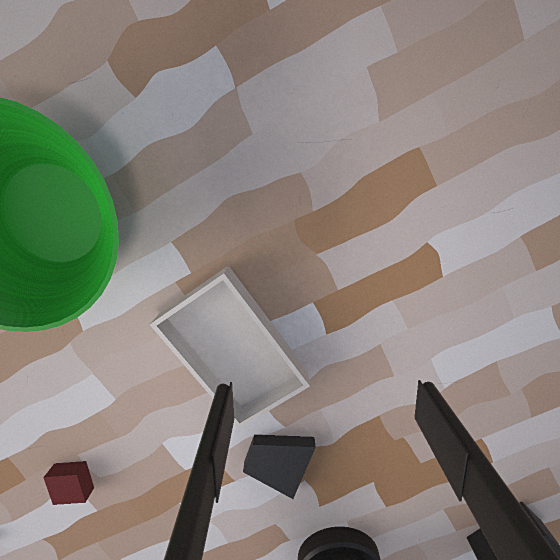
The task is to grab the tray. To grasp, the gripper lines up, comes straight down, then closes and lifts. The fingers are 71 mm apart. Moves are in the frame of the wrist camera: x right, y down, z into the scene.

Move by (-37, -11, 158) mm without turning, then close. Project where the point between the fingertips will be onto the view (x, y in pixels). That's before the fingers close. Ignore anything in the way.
(255, 322)

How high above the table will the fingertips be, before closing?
22 mm

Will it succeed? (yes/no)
yes

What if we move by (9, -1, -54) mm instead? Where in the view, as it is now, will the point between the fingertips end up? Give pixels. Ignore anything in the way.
(390, 469)

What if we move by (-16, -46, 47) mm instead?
(283, 281)
